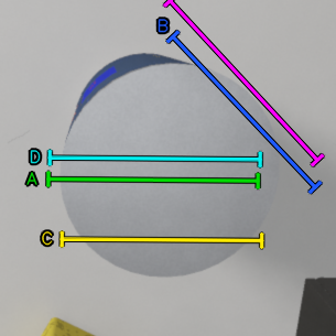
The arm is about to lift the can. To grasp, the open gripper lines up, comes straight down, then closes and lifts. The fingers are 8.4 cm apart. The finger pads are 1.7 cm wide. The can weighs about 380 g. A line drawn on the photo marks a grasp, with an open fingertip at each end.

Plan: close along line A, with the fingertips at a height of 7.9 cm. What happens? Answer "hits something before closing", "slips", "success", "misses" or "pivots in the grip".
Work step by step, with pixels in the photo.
Open fingertips: (48, 179) and (258, 180)
Way in: clear.
The fingers overlap it by 3.1 cm from their tips.
Width at the pads: 7.3 cm
Once gripped, the pads press on it head-on.
Weight: about 380 g
Center of mass: (153, 145), 0.9 cm horizontally from the middle of where it's gripped
The pads can hold that.
Answer: success
